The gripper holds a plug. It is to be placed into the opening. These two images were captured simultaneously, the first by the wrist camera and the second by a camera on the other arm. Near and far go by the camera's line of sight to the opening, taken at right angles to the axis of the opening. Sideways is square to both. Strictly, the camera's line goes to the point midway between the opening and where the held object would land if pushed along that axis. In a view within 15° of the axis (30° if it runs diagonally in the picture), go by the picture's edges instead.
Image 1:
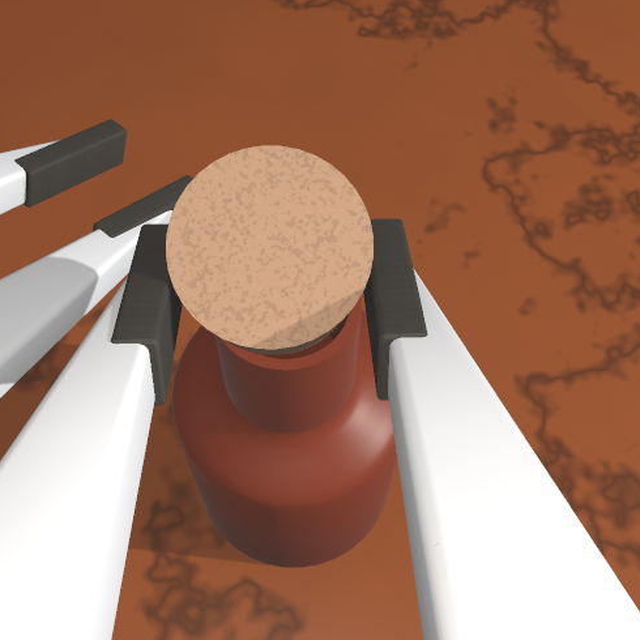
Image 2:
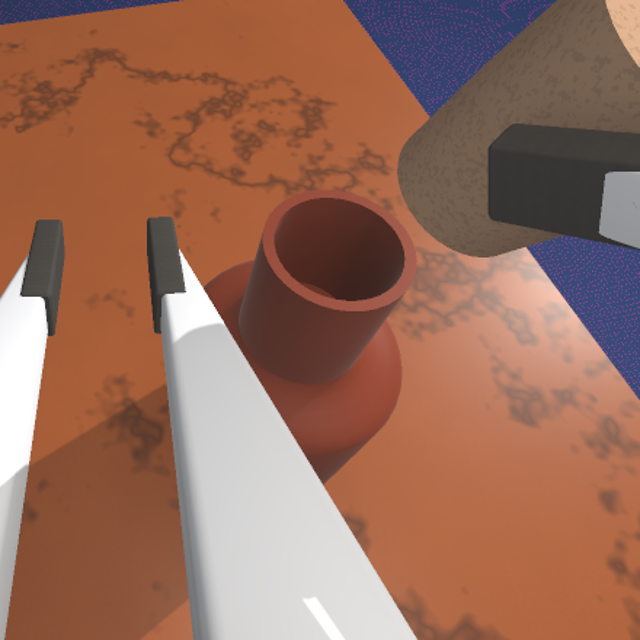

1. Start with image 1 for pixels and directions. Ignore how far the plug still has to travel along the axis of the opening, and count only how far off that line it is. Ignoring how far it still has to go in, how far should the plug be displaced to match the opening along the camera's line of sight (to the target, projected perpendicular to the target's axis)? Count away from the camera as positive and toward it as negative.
+15.8 mm

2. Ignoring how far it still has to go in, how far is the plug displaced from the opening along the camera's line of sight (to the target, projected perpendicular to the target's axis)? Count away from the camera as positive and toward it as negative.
-15.8 mm

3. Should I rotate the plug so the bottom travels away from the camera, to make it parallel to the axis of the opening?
No

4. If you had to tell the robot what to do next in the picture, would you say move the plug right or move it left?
I'd say move it right.

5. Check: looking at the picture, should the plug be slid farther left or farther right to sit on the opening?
Farther right

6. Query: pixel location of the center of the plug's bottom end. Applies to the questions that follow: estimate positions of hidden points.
(276, 287)

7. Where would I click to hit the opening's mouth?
(285, 300)

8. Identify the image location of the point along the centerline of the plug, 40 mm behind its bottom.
(269, 245)

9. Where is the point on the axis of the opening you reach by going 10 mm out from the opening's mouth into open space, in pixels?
(284, 279)

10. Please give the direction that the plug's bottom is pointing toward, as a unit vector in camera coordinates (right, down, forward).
[0.01, 0.18, 0.98]

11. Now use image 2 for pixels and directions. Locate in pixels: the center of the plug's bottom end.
(462, 189)

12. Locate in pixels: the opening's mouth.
(338, 246)

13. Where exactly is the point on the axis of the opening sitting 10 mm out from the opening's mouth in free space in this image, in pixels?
(350, 220)

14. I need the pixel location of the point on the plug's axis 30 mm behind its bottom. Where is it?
(631, 89)

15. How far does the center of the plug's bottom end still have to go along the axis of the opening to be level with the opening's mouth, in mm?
34.6 mm

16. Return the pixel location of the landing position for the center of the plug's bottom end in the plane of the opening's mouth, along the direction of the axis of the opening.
(393, 289)

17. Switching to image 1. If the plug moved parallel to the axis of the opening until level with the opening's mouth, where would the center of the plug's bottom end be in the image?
(281, 361)
